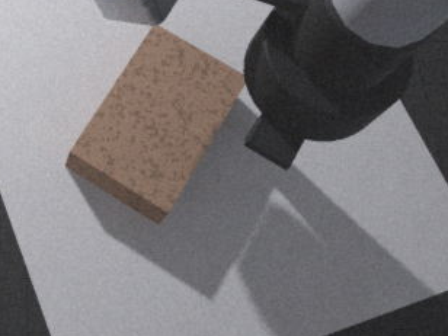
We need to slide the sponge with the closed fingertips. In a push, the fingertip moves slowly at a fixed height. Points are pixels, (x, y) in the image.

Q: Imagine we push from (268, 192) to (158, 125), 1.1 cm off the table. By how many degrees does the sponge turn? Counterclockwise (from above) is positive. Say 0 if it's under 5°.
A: 0

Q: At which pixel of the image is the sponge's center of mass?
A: (156, 122)

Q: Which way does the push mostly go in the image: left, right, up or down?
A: left
